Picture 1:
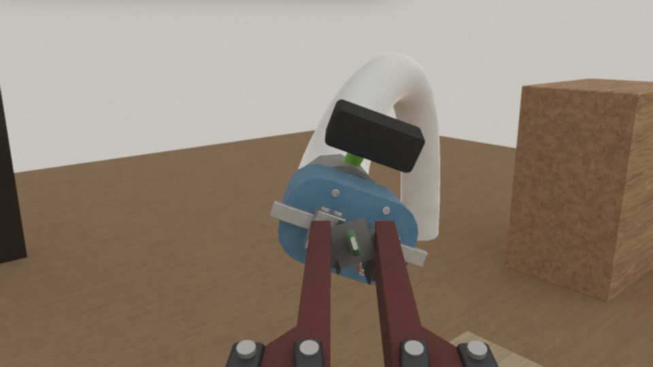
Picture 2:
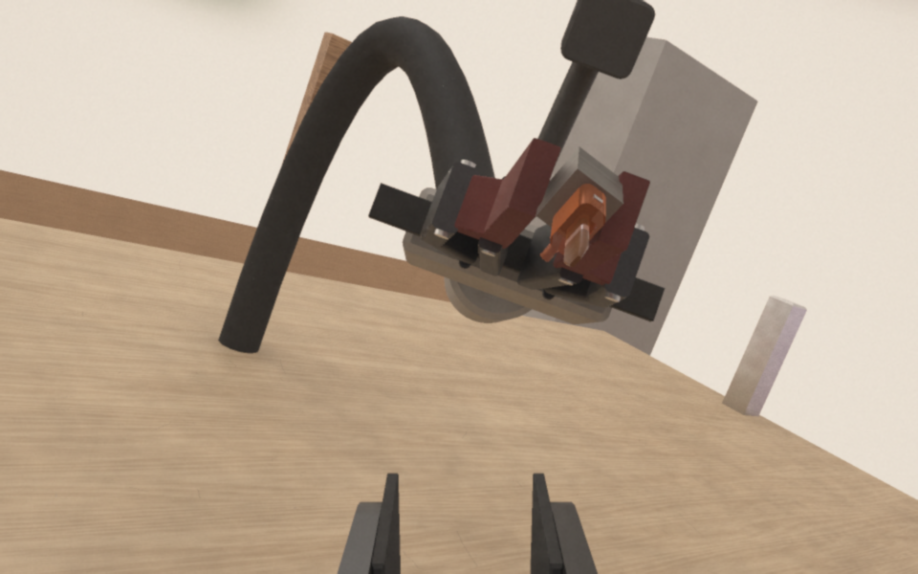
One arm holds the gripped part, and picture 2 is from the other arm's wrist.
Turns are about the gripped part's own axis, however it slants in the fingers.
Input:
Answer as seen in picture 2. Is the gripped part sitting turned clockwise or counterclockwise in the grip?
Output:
clockwise
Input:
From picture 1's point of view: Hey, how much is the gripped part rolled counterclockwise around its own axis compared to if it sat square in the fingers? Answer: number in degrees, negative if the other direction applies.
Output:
17.2
